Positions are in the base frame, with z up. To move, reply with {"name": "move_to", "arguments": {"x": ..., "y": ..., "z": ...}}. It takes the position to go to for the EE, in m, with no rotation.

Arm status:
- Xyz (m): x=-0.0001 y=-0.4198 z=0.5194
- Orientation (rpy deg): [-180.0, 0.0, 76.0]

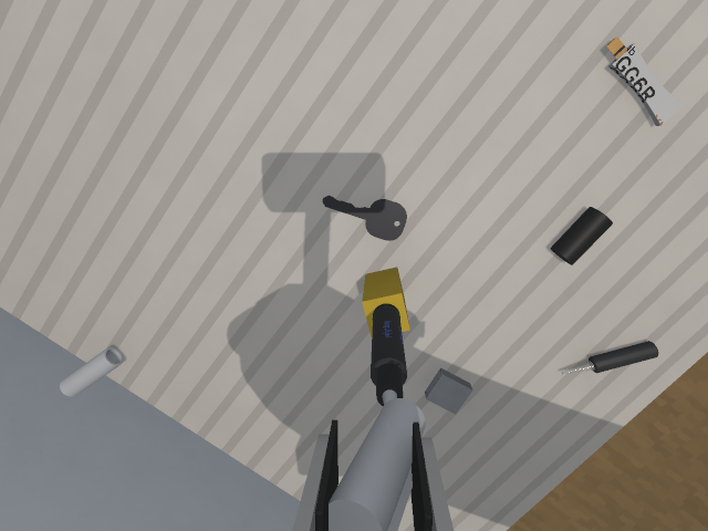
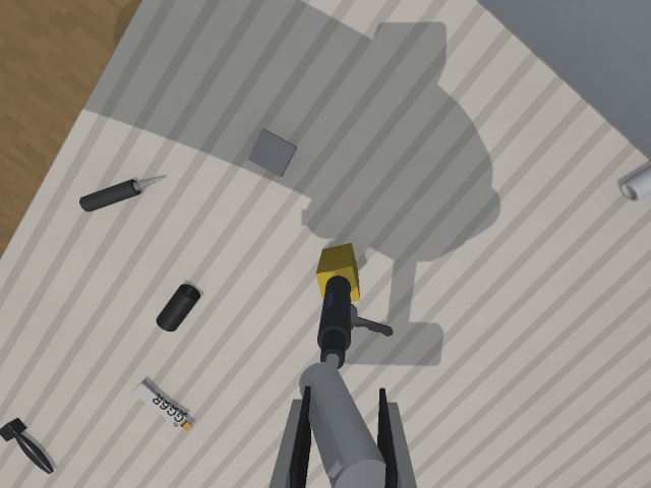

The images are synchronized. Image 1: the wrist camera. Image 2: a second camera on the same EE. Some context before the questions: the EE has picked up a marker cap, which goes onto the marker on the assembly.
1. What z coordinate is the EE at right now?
0.5194 m
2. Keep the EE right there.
{"name": "move_to", "arguments": {"x": -0.0001, "y": -0.4198, "z": 0.5194}}
